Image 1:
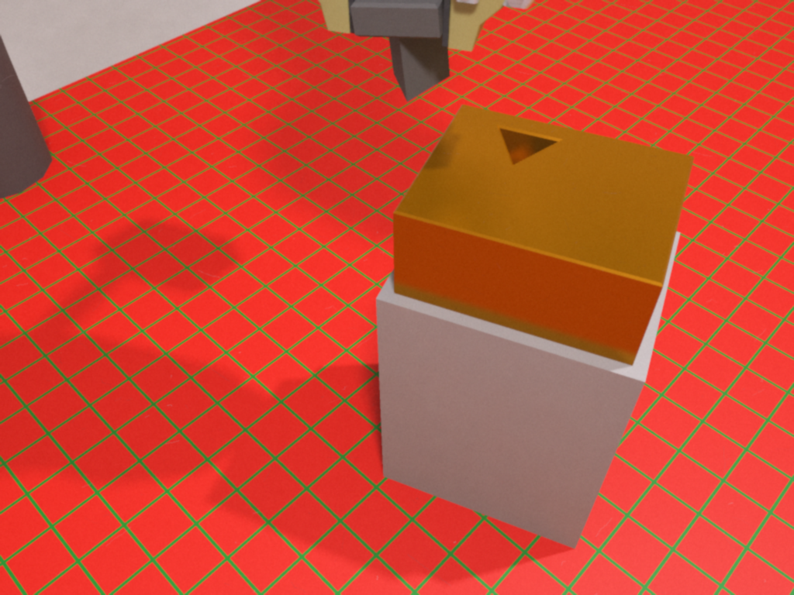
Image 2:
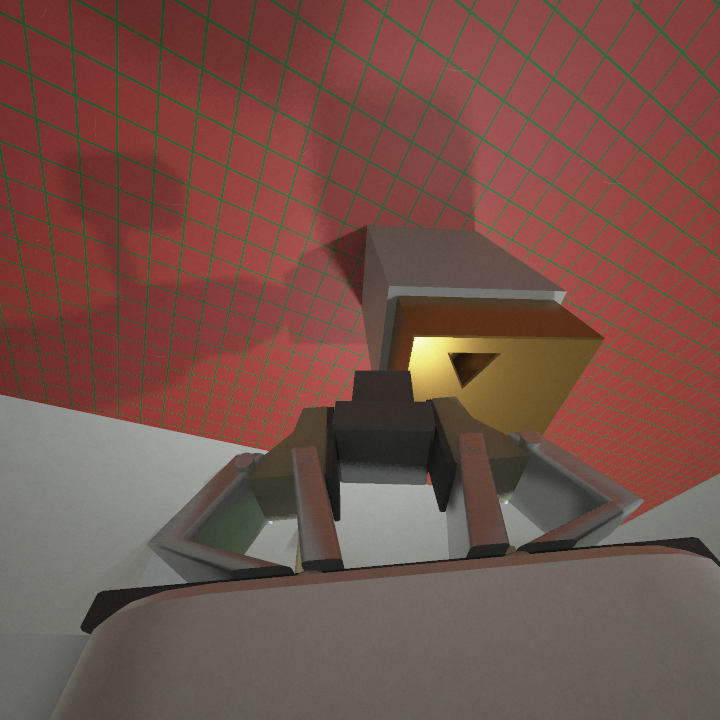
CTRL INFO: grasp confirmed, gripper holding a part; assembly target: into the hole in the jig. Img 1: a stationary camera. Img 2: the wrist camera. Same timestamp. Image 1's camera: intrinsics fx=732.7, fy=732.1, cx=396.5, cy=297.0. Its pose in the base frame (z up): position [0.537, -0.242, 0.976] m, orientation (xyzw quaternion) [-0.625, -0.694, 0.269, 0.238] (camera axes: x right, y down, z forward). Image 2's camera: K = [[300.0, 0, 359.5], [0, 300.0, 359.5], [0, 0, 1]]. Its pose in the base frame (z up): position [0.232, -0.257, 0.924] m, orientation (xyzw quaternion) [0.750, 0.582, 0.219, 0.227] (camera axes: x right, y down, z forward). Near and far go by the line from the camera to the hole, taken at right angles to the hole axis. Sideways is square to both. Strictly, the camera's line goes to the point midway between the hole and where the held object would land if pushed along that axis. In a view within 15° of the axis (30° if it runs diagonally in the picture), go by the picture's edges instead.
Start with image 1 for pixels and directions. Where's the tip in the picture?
(416, 83)
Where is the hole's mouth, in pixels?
(523, 142)
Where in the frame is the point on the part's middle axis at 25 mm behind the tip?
(409, 14)
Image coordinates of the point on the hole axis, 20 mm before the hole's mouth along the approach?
(531, 92)
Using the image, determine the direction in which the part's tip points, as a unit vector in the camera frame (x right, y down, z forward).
[0.12, 0.69, 0.71]
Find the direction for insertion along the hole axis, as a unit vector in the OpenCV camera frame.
[0.01, 0.67, 0.74]
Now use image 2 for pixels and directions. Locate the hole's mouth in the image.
(470, 365)
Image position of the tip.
(382, 382)
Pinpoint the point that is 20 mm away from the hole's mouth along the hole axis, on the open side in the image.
(488, 397)
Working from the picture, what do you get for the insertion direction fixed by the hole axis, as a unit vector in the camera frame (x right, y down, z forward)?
[-0.06, -0.60, 0.80]
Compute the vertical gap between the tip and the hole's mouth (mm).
13 mm
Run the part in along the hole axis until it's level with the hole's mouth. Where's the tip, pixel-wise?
(378, 362)
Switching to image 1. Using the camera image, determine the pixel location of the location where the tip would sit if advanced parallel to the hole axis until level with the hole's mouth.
(416, 115)
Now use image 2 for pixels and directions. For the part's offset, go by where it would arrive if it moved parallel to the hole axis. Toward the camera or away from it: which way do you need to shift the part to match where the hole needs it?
Away
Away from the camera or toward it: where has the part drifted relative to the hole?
Toward it
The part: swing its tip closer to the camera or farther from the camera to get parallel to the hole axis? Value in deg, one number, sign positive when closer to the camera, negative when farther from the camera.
2.8
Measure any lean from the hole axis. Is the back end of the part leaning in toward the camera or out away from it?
toward
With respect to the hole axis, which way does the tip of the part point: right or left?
Right
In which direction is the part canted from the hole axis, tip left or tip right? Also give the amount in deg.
Right, 6.3°
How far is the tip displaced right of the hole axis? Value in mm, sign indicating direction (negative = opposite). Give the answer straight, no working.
-36
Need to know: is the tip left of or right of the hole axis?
Left
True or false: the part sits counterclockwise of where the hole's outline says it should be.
True.
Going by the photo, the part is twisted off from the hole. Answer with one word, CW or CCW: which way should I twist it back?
CW
